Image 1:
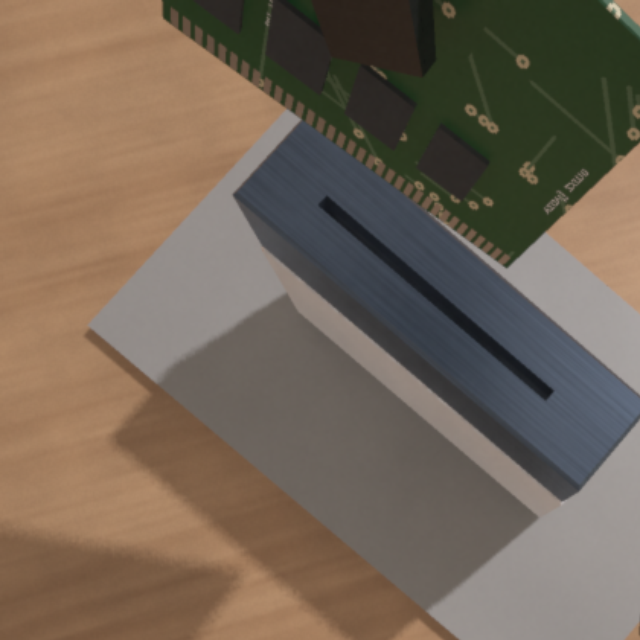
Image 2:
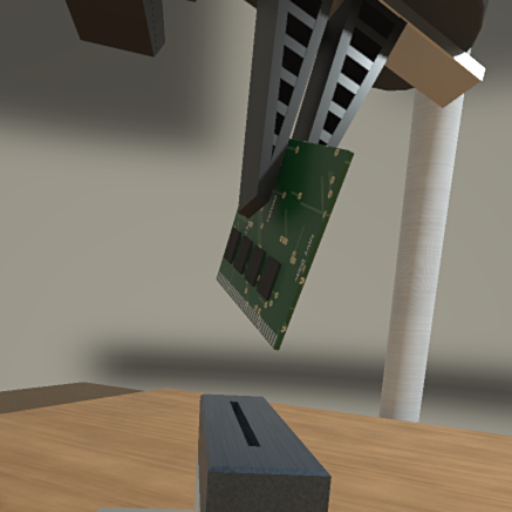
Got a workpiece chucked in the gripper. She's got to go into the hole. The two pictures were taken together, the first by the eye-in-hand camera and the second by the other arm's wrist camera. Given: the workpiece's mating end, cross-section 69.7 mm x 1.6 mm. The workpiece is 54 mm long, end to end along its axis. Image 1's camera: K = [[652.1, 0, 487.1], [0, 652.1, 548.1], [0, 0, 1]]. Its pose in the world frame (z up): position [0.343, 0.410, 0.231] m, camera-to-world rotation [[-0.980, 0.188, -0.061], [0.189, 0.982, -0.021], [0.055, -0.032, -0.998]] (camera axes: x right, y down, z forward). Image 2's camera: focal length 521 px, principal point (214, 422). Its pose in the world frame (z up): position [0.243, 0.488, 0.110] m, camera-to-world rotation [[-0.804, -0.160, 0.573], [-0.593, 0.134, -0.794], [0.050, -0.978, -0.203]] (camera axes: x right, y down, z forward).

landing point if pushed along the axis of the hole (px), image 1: (376, 248)
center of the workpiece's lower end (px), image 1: (354, 154)
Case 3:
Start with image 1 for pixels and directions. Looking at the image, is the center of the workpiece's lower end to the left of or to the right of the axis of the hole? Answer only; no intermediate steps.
left
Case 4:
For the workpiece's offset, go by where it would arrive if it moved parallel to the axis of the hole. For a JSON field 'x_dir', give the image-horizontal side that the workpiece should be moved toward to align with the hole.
right
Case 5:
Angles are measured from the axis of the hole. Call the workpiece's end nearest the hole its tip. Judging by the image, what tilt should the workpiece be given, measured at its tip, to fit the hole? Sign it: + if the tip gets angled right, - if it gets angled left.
21°
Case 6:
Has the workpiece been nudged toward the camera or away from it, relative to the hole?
Away from it
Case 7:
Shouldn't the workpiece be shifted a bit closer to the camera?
Yes
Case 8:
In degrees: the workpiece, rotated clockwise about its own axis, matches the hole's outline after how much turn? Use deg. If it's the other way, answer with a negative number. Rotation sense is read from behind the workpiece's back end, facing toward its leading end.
+15
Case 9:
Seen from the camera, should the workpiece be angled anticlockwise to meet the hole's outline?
No
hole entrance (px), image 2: (241, 419)
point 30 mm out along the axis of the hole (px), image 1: (433, 234)
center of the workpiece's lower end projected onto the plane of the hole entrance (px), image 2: (236, 409)
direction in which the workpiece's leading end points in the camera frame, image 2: [-0.29, 0.84, 0.45]
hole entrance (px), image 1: (436, 298)
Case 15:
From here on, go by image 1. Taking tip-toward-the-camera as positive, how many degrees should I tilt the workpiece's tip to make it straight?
3 degrees
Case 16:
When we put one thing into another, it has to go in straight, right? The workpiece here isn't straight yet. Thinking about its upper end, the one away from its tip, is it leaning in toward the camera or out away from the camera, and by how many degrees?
In toward the camera, 3 degrees.
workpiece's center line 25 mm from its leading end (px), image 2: (266, 238)
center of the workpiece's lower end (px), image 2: (242, 309)
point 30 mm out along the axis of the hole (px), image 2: (247, 326)
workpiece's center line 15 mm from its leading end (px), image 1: (375, 101)
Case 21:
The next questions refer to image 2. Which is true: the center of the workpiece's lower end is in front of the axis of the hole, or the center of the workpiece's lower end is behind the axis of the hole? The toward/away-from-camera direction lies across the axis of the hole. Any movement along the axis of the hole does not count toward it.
behind
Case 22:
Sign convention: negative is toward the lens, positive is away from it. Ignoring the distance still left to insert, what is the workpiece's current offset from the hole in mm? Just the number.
18.6
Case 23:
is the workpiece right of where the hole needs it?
no
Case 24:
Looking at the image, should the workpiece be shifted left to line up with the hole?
No
